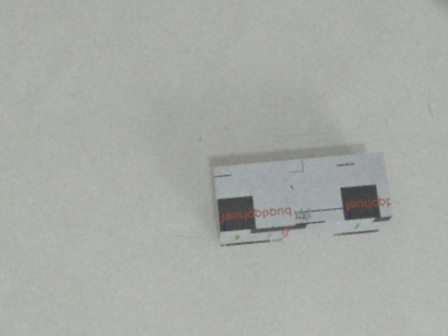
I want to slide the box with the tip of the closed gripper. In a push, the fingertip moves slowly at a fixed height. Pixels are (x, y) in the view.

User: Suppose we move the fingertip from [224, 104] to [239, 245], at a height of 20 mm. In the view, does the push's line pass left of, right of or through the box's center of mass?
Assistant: Left of it

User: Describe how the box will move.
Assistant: It slides, and turns counterclockwise by about 45° (seen from above).
